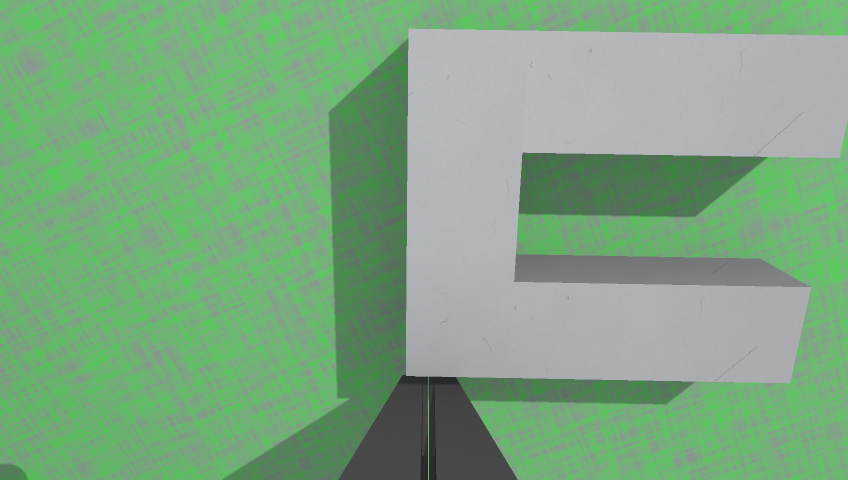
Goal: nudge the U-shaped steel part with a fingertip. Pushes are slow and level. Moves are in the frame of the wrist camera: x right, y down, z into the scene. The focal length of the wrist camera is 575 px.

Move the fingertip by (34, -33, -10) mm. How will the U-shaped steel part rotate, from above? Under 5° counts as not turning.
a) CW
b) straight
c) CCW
b

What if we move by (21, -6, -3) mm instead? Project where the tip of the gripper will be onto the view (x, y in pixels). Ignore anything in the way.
(512, 372)

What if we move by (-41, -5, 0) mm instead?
(264, 370)

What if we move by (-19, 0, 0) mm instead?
(352, 392)
